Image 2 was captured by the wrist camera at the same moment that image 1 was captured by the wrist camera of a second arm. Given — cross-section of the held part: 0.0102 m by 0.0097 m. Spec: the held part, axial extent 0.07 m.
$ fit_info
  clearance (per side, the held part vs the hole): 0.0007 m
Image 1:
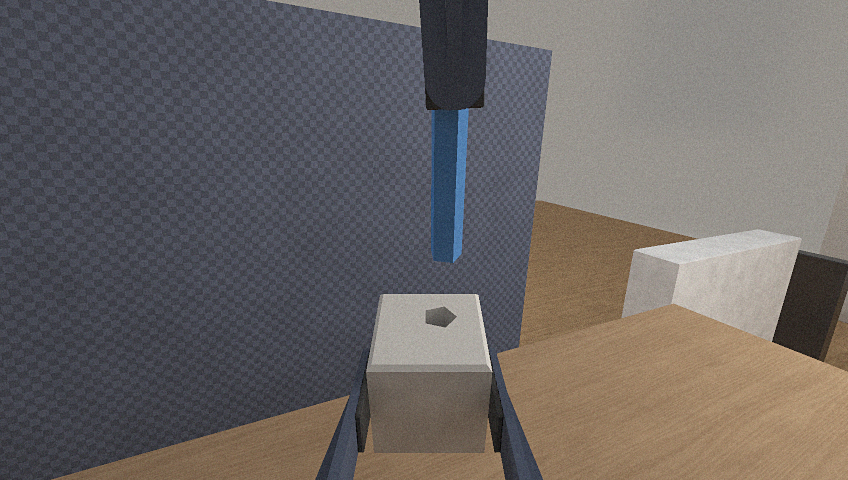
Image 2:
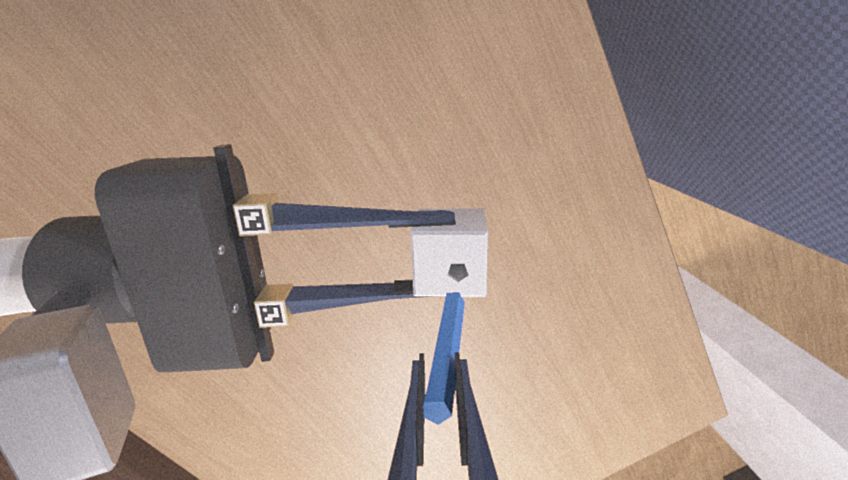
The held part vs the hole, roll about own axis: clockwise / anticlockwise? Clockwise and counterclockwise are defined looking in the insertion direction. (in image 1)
anticlockwise

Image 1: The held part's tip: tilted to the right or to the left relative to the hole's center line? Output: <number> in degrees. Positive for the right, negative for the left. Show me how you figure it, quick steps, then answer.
Tip at (445, 254)
30 mm back along its center line: (447, 167)
If it were straight, that would be at (447, 165)
The difference has a component of 0.3 px to the right
At about 3.45 px/mm, that's 0.3 / 3.45 = 0.1 mm
Its back end leans asin(0.1 / 30) = 0° that way
Answer: 0

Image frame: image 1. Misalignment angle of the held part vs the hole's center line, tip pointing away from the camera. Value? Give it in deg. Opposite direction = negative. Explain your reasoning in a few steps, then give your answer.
If it were straight, the held part would be seen about 60° from end-on
It's seen about 57° from end-on
Its back end leans 60 - 57 = 3° nearer to the camera, so its tip points further from the camera
Answer: +3

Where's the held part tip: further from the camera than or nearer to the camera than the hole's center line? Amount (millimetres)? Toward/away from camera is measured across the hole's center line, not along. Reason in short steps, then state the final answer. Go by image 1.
Image 1: tip at (445, 254), hole at (439, 316)
Image 2: tip at (454, 300), hole at (457, 272)
Let g be the gap along the axis, d the offset away from image 1's camera, and s the offset to the right in image 1
s ≈ 1.6 mm
In image 1 it looks 19.9 mm out along the axis: 0.78 g + 0.62 d = 19.9
In image 2 it looks -1.4 mm across the axis (right is positive): 1.0 d = -1.4
Solving: g = 26.6 mm, d = -1.4 mm
Answer: nearer, 1.4 mm
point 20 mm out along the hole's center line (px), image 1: (440, 269)
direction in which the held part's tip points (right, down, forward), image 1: [0.00, 0.86, 0.51]
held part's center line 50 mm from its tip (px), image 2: (442, 370)
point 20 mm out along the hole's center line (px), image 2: (457, 290)
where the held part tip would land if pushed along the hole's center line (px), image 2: (455, 274)
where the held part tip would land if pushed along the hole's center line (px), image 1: (444, 319)

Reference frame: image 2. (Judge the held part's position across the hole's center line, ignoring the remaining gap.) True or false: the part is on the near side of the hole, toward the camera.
False
